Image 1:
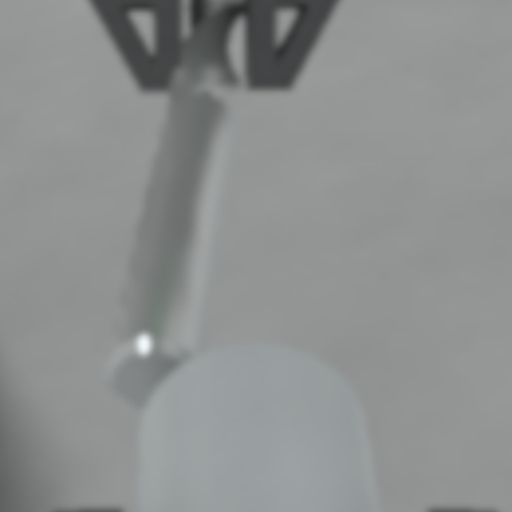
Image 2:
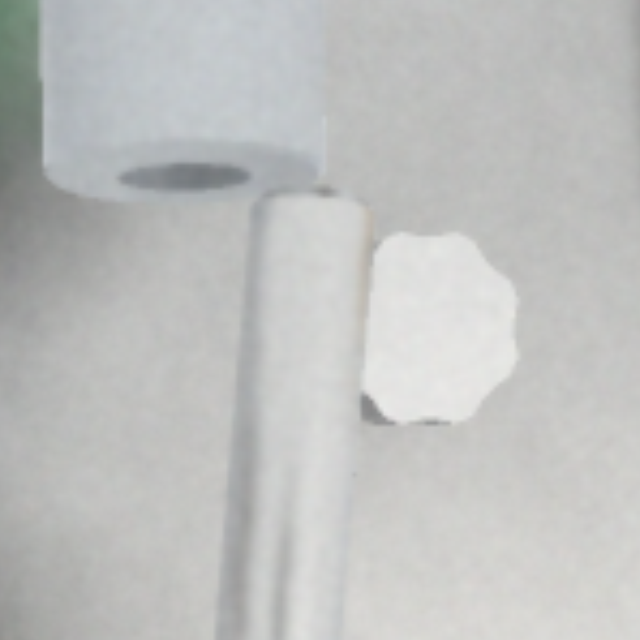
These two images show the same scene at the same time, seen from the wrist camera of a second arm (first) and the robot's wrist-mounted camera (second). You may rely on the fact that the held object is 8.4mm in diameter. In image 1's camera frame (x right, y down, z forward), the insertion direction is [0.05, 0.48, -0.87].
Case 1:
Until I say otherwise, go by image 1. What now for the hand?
Tilt the held object's tail end 6° to the left and 3° away from the viewer, pivoting on its leading end. Move the held object 9 mm to the right and 4 mm away from the viewer. Then push it straight in.
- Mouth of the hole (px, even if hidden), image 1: (252, 431)
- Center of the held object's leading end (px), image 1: (152, 381)
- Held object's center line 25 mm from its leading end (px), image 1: (182, 218)
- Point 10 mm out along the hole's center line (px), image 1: (248, 361)
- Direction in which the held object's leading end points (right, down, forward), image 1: [-0.05, 0.53, -0.85]
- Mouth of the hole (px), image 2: (185, 177)
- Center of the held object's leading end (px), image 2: (314, 199)
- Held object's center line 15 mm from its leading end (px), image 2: (295, 426)
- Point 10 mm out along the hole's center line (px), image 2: (188, 325)
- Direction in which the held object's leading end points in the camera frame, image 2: [0.08, -1.00, 0.00]
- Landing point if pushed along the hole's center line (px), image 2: (313, 163)
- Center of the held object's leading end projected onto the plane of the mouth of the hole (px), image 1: (151, 398)
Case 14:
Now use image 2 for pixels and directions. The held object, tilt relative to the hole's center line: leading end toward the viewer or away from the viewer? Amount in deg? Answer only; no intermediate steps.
Away, 3°
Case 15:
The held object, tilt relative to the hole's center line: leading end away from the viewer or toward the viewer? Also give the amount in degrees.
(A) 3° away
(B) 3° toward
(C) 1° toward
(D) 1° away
A
